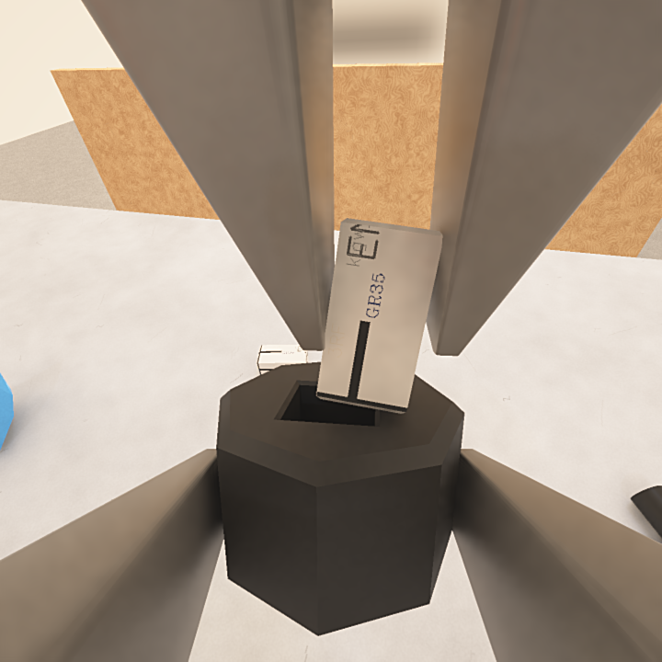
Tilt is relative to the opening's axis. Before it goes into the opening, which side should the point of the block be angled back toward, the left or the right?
It should be angled back toward the right.
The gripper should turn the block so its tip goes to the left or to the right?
So the tip goes to the right.
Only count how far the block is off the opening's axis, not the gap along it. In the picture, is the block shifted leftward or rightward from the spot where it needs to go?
It's shifted rightward.
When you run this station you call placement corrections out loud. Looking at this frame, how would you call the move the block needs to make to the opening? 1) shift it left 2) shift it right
1
